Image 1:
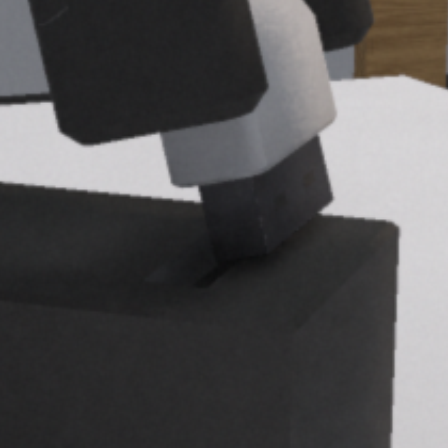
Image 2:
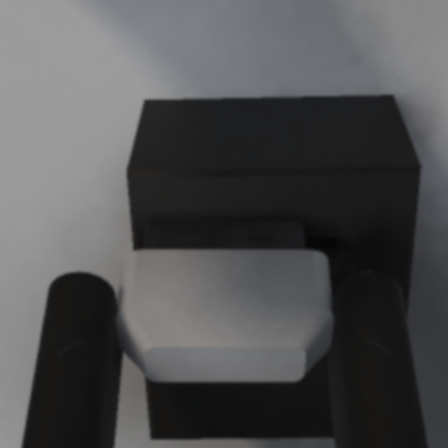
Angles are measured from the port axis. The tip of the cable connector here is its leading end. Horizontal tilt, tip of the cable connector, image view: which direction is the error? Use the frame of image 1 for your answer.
Right

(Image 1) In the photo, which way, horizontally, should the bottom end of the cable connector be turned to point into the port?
Left

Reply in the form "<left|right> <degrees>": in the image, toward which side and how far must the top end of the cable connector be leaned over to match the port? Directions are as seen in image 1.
right 15

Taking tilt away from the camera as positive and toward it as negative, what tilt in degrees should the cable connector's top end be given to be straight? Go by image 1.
-4°

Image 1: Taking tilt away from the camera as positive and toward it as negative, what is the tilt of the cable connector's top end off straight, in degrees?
+4°

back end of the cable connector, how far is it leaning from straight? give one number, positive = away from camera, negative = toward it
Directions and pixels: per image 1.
+4°

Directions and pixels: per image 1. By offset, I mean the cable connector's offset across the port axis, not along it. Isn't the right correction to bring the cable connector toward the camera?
Yes

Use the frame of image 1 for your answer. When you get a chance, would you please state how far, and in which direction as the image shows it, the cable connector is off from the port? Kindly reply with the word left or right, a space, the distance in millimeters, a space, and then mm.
right 7.1 mm

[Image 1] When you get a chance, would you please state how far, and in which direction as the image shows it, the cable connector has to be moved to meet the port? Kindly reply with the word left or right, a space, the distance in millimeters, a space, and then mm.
left 7.1 mm
